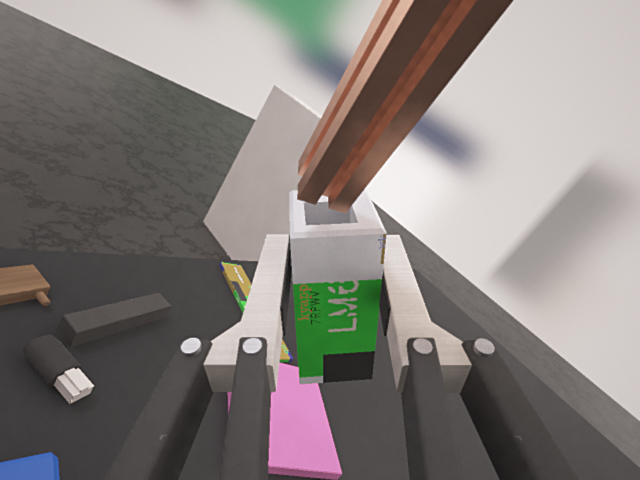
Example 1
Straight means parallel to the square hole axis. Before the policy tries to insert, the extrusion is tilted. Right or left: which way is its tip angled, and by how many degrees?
Left, 25 degrees

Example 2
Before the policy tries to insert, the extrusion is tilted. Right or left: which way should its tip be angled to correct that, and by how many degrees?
Right, 25 degrees

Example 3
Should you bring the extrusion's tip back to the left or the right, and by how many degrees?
The right, 25°

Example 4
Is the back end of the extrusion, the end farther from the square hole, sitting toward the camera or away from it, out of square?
Toward the camera

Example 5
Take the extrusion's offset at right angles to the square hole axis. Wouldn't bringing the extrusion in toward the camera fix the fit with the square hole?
No

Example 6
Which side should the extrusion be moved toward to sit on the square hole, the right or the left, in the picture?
right
